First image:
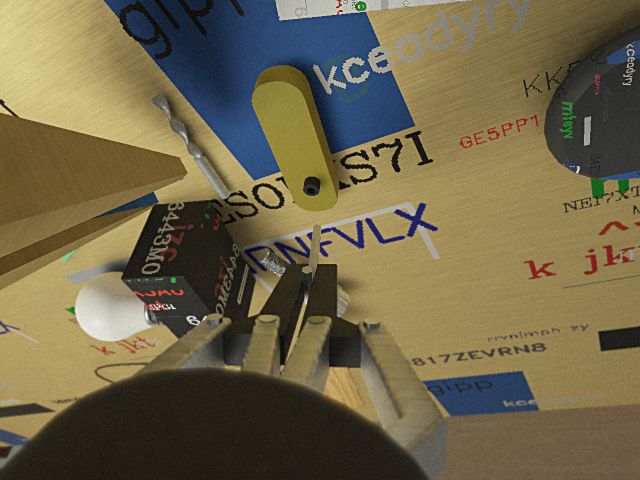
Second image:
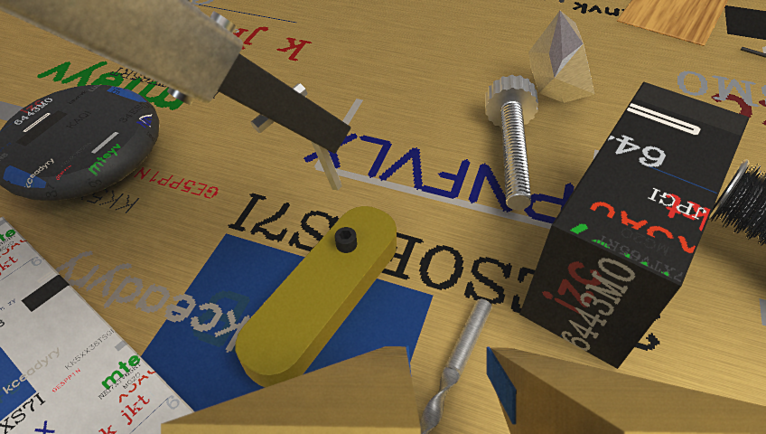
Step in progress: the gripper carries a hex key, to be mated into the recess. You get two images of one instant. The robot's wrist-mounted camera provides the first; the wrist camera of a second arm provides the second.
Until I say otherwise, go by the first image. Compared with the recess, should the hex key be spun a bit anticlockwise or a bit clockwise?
anticlockwise
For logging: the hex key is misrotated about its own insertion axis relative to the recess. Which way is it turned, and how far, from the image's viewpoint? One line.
clockwise 12 degrees
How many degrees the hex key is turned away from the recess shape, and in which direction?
12° clockwise
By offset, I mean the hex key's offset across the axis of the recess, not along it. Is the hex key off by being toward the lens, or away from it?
Away from the lens, 2 mm.
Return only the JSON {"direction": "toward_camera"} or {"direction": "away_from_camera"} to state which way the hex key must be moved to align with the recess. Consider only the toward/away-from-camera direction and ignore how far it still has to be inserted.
{"direction": "toward_camera"}
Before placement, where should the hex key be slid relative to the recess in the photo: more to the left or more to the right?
It should be slid more to the left.
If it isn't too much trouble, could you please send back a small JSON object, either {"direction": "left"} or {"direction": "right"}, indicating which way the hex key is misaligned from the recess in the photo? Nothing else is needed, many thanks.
{"direction": "right"}
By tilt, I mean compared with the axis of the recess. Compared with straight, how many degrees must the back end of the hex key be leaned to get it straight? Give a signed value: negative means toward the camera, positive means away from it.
+11°
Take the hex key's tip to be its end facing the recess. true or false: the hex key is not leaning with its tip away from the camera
false
